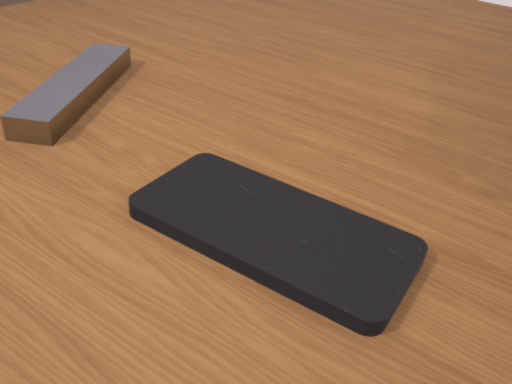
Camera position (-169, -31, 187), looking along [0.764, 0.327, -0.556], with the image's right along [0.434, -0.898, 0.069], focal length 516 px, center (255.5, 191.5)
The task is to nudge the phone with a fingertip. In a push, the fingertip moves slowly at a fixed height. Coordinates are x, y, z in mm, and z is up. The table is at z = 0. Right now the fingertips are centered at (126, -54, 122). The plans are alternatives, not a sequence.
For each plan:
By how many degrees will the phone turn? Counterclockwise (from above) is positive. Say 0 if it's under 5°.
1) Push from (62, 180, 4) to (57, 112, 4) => 0
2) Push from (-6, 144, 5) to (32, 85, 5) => -11
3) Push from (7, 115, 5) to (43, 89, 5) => -17
